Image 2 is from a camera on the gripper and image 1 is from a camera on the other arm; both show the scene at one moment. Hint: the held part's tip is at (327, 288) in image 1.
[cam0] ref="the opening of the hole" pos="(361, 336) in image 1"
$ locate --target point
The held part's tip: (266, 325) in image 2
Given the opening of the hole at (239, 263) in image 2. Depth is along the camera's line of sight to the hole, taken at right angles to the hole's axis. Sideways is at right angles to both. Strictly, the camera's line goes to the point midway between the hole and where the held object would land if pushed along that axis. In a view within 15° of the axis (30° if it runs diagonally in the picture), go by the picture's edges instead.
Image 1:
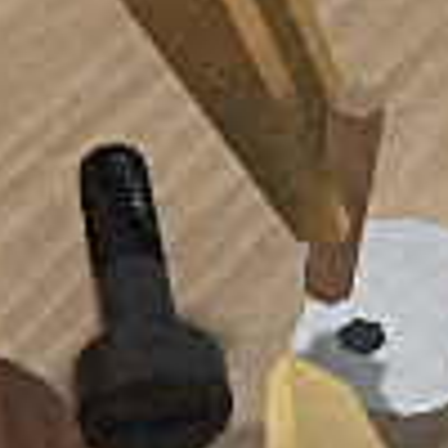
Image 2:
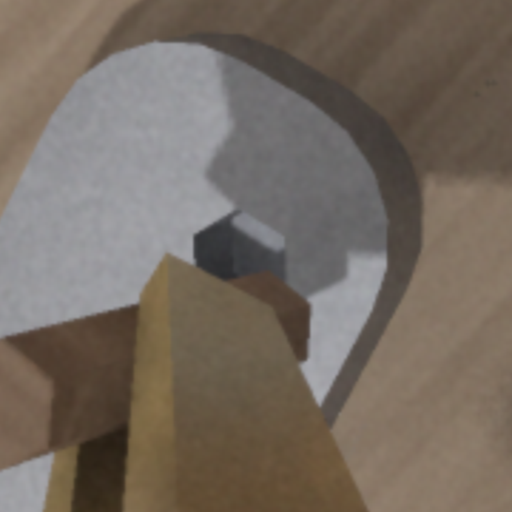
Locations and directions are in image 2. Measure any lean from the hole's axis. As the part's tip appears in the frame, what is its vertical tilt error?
Tip tilted down
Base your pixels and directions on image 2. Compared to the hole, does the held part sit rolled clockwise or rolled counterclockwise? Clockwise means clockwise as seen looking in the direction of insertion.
Clockwise
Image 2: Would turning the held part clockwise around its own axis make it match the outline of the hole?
No
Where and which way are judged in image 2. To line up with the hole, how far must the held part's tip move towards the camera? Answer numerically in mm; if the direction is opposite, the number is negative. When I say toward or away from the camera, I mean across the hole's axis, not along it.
-3
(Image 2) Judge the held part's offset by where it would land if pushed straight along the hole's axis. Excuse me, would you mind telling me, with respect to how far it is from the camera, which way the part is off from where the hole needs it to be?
Too near the camera
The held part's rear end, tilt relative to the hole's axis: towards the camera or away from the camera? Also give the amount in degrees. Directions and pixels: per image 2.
3 degrees away
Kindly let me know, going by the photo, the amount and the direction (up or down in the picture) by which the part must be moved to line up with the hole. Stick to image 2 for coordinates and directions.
Up, 5 mm
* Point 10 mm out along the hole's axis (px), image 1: (363, 290)
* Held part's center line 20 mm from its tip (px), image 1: (343, 191)
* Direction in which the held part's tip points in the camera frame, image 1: [-0.06, 0.68, 0.73]
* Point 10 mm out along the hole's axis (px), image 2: (191, 286)
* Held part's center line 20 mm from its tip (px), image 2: (134, 364)
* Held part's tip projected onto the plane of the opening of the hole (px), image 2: (305, 303)
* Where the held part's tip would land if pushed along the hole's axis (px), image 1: (326, 328)
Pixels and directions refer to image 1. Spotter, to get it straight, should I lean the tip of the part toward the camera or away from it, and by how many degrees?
Toward the camera, 2°
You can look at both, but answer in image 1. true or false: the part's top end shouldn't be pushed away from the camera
false
